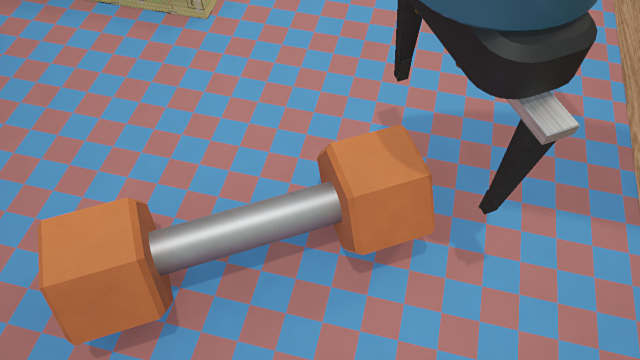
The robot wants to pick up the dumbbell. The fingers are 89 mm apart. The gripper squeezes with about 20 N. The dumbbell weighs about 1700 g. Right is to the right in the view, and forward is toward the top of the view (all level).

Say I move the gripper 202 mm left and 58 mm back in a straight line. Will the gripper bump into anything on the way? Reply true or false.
false
